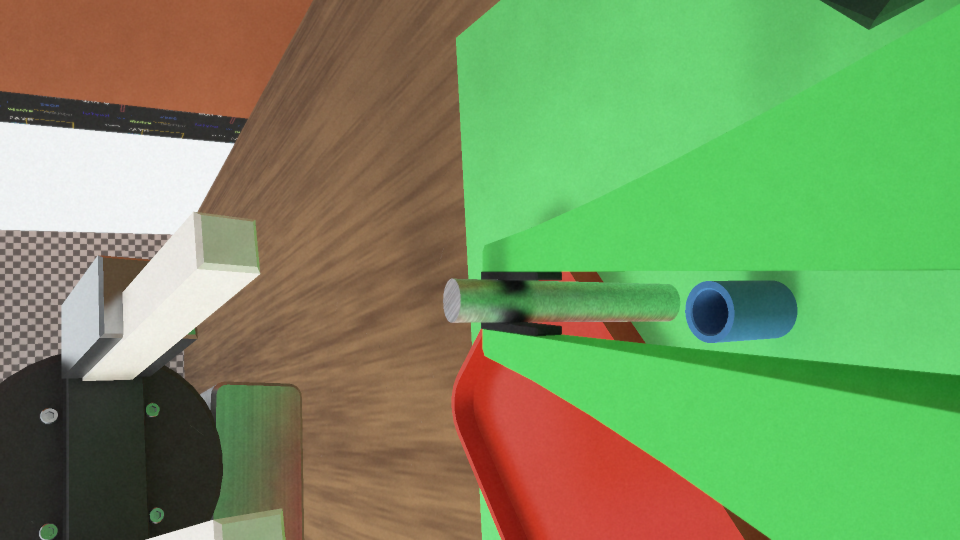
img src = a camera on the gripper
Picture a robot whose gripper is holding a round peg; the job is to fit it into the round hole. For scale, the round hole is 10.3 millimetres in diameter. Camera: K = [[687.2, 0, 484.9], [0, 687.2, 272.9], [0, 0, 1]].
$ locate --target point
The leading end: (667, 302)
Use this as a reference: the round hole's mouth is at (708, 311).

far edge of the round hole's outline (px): (691, 312)
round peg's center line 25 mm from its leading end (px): (568, 301)
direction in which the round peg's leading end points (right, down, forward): [0.90, 0.03, 0.44]
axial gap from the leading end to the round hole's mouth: 14.9 mm
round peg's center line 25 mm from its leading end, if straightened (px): (574, 305)
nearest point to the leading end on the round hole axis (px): (660, 313)
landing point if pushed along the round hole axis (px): (715, 301)

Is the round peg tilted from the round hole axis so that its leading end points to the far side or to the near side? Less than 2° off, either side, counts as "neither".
near side

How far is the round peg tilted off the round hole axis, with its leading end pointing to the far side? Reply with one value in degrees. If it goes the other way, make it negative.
-5

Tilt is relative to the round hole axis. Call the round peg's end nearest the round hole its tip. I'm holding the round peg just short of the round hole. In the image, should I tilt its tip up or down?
Up

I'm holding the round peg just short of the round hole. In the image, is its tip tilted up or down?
Down

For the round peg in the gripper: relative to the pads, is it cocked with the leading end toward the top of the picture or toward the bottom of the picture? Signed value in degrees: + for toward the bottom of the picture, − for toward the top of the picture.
1

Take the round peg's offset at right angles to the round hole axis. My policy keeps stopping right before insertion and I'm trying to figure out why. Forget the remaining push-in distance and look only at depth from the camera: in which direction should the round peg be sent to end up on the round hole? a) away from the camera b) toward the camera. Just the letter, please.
a

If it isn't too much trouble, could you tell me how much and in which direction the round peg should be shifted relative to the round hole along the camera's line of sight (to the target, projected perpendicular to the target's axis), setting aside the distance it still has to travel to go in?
2.1 mm away from the camera
